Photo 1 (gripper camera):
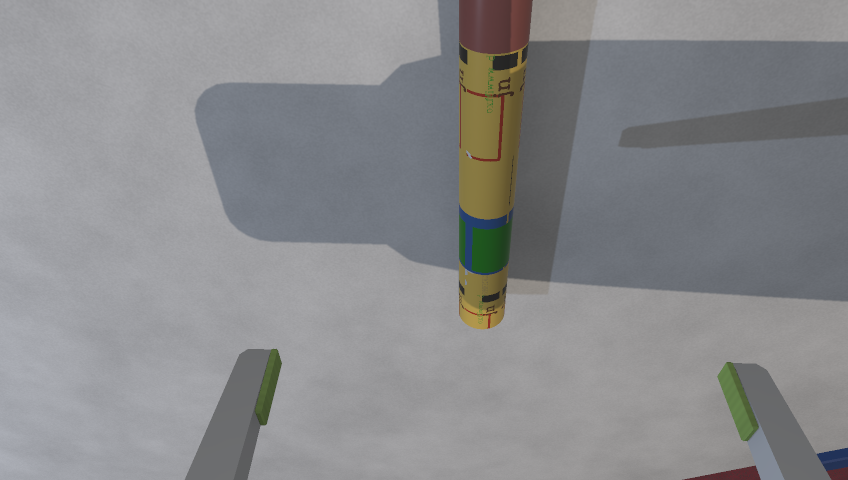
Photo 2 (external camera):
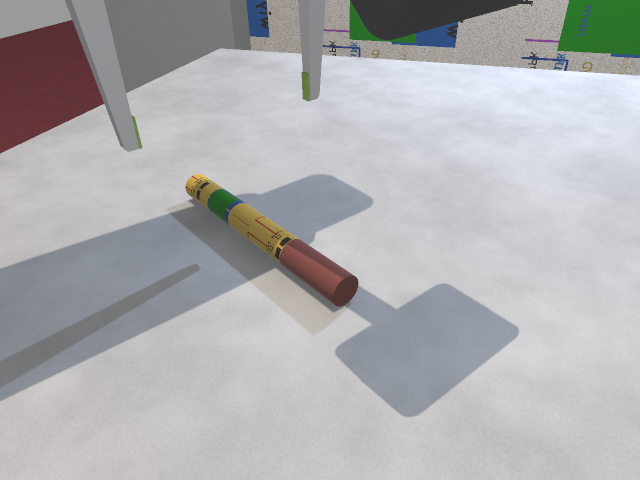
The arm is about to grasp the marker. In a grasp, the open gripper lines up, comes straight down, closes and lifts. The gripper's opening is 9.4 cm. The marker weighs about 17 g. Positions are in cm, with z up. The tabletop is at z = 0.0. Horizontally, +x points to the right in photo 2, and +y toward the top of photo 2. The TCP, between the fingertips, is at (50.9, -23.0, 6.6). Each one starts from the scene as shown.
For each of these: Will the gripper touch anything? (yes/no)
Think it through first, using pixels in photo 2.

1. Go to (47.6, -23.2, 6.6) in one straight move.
Path of the gripper's tip: (230, 121) to (164, 124)
Height above the table: 6.6 cm to 6.6 cm
Nothing is in the way.
Answer: no

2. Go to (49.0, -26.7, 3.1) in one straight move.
Path of the gripper's tip: (230, 121) to (190, 220)
Height above the table: 6.6 cm to 3.1 cm
Nothing is in the way.
Answer: no

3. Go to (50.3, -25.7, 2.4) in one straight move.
Path of the gripper's tip: (230, 121) to (223, 219)
Height above the table: 6.6 cm to 2.4 cm
Nothing is in the way.
Answer: no
